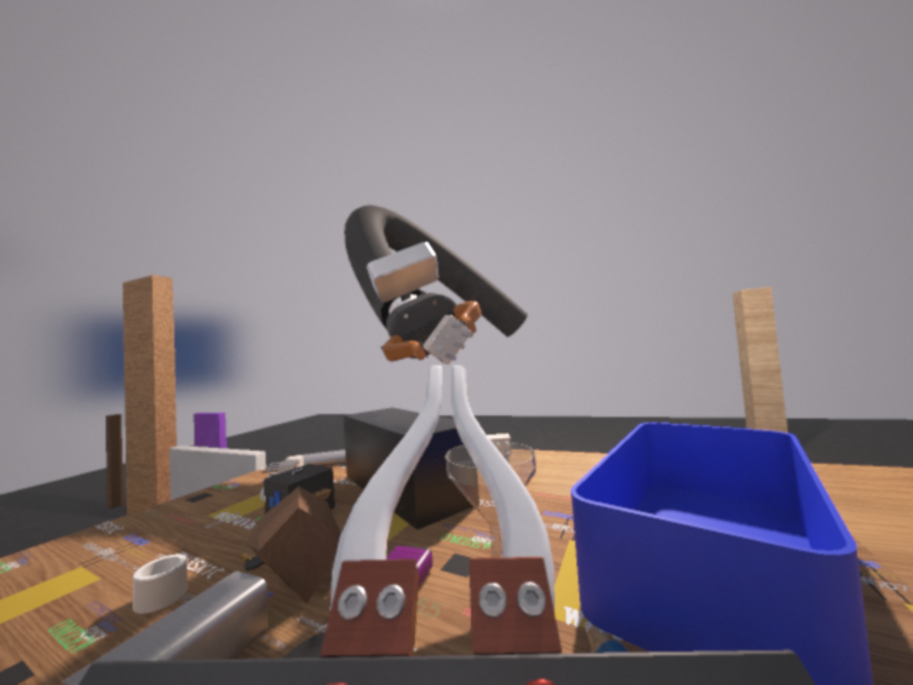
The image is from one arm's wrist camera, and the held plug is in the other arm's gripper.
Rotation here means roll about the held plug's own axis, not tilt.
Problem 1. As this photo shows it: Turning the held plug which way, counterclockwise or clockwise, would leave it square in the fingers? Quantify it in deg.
clockwise, 27°

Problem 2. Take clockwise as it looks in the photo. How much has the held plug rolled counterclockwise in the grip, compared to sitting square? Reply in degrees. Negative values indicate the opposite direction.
27
